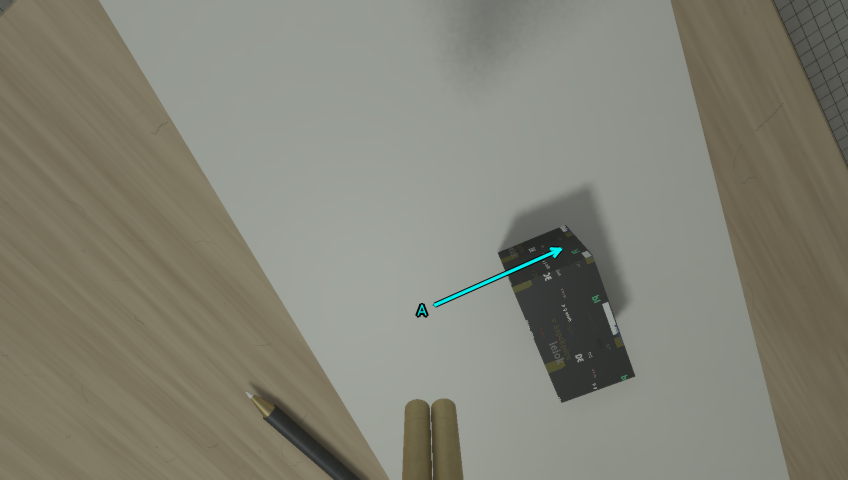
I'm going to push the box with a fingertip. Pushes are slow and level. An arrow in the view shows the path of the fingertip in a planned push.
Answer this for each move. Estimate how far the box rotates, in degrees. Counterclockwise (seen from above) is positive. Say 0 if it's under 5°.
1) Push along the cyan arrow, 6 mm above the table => -57
